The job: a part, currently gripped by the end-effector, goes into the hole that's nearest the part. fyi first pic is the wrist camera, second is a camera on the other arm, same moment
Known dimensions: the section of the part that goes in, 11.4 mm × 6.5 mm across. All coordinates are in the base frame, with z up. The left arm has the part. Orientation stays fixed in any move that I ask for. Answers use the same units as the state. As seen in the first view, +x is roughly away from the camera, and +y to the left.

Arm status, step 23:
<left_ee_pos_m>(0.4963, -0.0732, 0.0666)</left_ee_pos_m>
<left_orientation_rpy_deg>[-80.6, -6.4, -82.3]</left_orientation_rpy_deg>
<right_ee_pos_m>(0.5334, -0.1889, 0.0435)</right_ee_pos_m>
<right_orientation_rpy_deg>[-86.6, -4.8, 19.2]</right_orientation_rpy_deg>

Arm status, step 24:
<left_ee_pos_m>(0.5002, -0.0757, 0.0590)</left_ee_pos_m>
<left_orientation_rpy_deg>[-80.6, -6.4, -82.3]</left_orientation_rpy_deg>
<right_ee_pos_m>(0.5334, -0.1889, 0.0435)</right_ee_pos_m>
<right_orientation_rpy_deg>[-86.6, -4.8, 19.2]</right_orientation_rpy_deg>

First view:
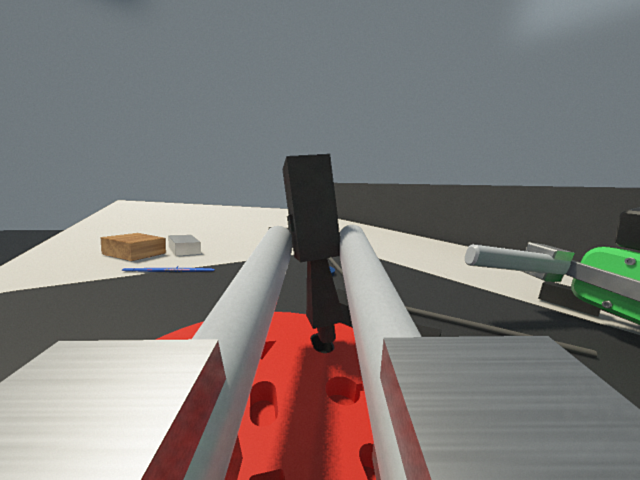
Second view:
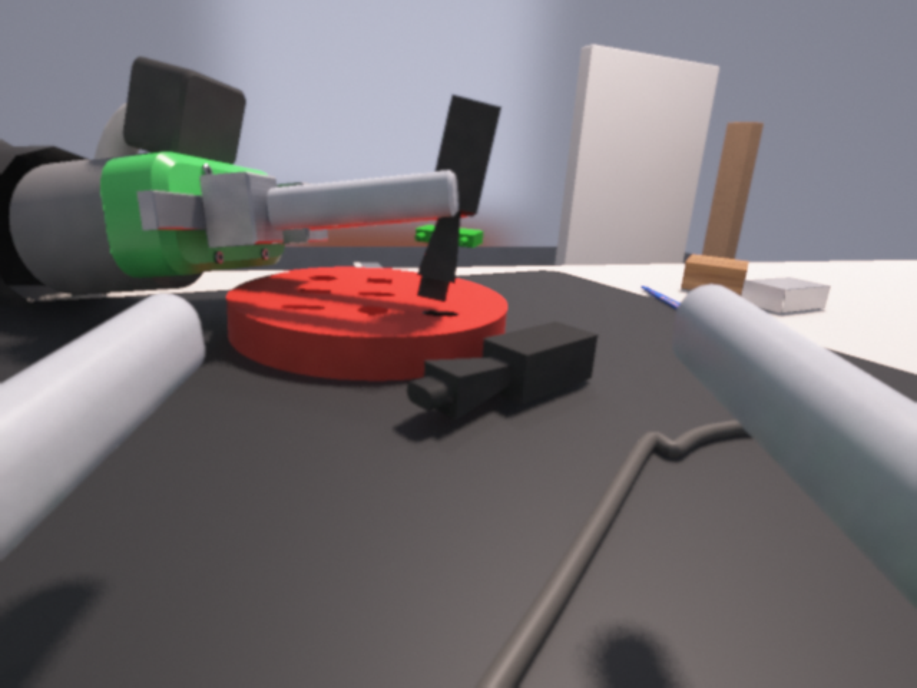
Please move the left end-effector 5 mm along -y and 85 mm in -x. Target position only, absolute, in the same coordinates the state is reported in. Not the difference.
(0.4152, -0.0807, 0.0590)

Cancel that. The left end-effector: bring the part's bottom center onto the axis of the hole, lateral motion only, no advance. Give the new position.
(0.5038, -0.0737, 0.0590)
